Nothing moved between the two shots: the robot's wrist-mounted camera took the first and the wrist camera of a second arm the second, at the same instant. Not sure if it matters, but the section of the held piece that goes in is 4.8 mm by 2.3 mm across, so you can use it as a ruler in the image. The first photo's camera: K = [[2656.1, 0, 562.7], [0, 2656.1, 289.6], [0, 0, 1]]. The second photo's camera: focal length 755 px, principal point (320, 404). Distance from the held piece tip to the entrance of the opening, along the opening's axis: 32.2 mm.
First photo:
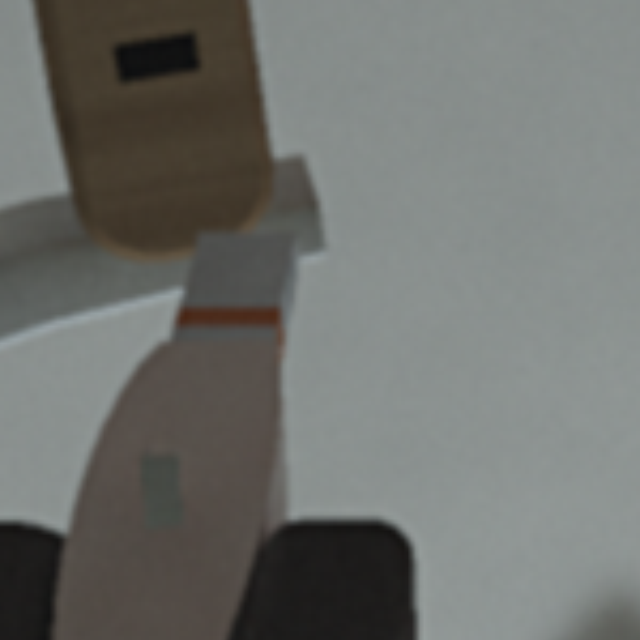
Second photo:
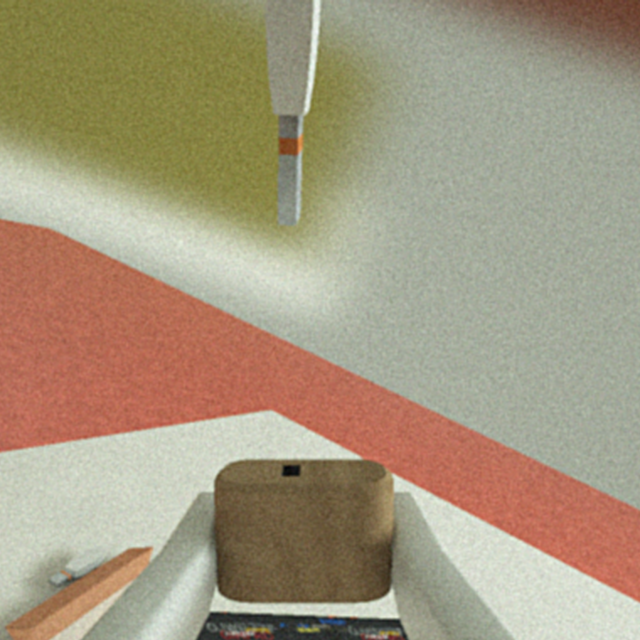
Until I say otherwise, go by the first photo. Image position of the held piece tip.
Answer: (249, 251)
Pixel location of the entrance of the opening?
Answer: (156, 57)
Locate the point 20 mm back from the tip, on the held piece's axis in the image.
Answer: (200, 457)
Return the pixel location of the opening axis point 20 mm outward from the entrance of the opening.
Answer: (198, 171)
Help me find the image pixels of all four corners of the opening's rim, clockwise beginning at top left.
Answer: (112, 45), (195, 31), (201, 70), (118, 84)
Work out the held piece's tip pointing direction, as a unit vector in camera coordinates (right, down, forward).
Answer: [0.00, -0.45, 0.89]
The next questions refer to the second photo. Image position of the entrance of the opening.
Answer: (291, 470)
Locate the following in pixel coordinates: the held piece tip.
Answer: (289, 220)
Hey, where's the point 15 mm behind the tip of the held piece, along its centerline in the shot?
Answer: (291, 90)
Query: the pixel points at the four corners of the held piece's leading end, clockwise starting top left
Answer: (282, 215), (300, 216), (295, 226), (277, 225)
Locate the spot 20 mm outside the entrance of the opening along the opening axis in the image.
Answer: (289, 319)
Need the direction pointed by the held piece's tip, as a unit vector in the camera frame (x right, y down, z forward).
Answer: [-0.04, 0.88, 0.47]
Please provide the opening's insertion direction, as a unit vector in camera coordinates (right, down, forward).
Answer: [0.00, 0.97, 0.23]
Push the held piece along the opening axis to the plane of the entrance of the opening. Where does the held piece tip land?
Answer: (291, 467)
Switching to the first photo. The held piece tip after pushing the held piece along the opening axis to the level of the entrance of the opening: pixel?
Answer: (173, 54)
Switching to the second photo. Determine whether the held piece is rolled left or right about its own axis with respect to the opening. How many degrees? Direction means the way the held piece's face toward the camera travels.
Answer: 4 degrees left
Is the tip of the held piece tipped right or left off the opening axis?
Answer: left
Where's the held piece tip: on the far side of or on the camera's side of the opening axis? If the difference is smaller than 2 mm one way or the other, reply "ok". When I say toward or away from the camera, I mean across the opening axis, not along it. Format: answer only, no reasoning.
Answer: ok
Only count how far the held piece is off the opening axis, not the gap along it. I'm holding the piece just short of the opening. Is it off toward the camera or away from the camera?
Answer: It's off away from the camera.
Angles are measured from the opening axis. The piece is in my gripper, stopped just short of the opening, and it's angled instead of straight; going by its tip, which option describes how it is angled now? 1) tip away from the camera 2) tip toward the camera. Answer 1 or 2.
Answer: 1
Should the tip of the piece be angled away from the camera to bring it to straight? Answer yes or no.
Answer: no
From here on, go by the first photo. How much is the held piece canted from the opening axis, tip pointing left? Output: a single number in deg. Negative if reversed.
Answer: -15
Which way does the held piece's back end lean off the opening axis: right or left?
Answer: left
